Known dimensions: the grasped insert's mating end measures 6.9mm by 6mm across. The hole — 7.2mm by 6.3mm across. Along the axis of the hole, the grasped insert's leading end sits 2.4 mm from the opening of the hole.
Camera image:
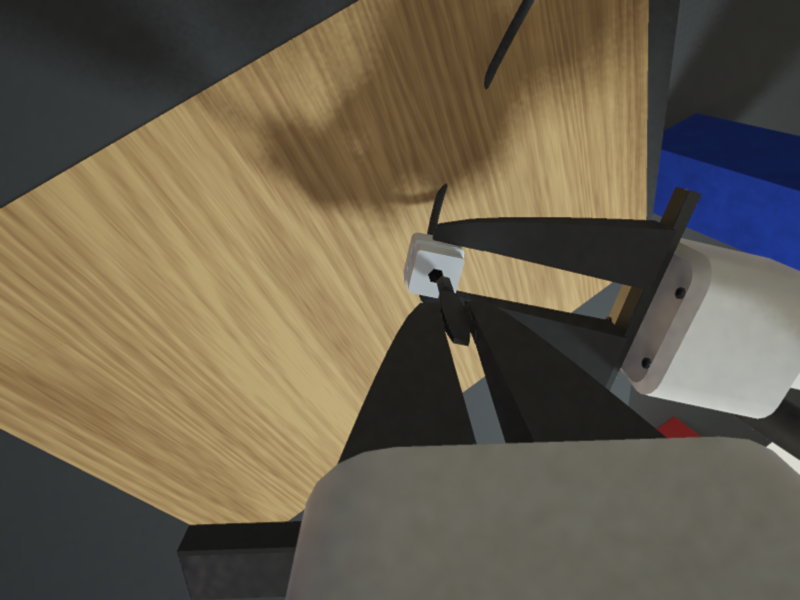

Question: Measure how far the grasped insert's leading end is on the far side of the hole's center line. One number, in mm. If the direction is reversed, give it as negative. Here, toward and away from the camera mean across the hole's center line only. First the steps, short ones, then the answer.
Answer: Leading end at (443,282), hole at (436,276)
Gap along the axis ≈ 2.4 mm
Pushed straight in, it lands at (443,280)
Its miss has a component of 6.6 px away from the camera
Scale that way ≈ 2.18 px/mm
Offset = 6.6 / 2.18 = 3.0 mm
So: 3.0
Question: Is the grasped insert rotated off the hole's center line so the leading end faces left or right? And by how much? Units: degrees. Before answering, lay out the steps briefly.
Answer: Leading end at (443,282)
50 mm back along its center line: (460,337)
If it were straight, that would be at (460,337)
The difference has a component of 0.0 px right
At about 3.1 px/mm, that's 0.0 / 3.1 = 0.0 mm
Its tail end leans asin(0.0 / 50) = 0° that way
So: 0°
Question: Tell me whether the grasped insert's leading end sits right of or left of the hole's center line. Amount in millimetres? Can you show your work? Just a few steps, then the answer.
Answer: Leading end at (443,282), hole at (436,276)
Gap along the axis ≈ 2.4 mm
Pushed straight in, it lands at (443,280)
Its miss has a component of 5.5 px right
Scale that way ≈ 2.35 px/mm
Offset = 5.5 / 2.35 = 2.3 mm
So: 2.3 mm right
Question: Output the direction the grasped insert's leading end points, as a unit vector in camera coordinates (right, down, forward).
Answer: [-0.02, -0.39, 0.92]
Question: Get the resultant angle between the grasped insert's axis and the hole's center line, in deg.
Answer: 0
